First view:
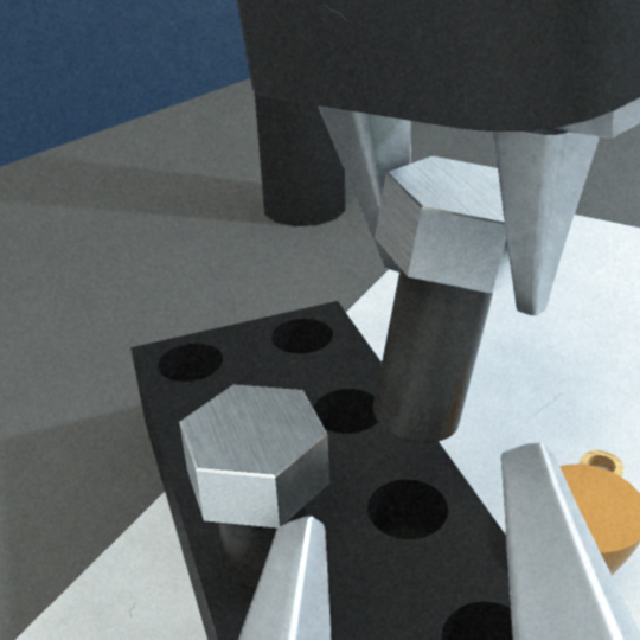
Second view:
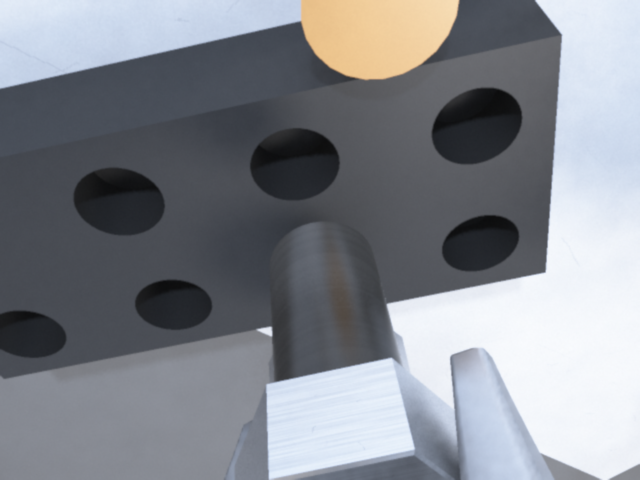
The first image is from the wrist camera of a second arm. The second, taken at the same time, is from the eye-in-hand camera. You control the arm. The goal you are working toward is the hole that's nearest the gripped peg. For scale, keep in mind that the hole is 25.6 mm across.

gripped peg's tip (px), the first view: (415, 417)
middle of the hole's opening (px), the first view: (407, 508)
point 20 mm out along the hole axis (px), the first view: (408, 461)
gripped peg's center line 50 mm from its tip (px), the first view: (450, 265)
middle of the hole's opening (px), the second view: (295, 166)
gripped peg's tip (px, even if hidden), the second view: (321, 263)
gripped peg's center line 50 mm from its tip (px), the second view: (346, 425)
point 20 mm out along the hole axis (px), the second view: (300, 211)
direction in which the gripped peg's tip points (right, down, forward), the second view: [-0.09, -0.55, 0.83]
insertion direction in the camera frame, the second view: [-0.09, -0.68, 0.73]
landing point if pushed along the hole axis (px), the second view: (308, 163)
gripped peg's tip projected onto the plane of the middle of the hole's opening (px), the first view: (412, 516)
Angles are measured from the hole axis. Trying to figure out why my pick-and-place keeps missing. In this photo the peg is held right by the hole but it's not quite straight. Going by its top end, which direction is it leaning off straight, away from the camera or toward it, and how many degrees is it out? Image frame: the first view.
Away from the camera, 3°
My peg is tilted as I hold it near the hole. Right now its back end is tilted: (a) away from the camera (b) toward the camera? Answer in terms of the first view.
a
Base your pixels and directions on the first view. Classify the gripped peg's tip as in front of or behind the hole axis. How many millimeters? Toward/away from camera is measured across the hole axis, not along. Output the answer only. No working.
in front, 3.4 mm
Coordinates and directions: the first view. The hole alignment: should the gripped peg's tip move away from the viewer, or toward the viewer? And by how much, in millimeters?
away, 3.4 mm
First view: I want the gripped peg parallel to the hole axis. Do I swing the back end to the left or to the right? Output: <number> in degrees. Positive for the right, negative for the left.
-9
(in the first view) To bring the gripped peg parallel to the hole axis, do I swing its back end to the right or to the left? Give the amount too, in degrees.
left, 9°
